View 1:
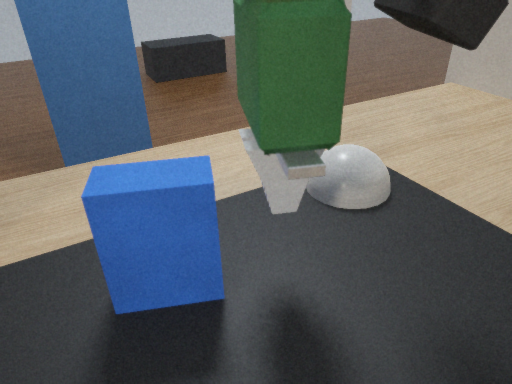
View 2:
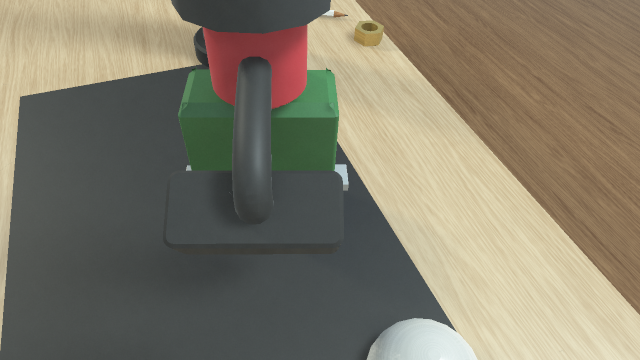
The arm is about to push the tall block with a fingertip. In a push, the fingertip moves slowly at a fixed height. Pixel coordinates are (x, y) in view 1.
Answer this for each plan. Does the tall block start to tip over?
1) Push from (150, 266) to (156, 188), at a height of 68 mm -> Yes.
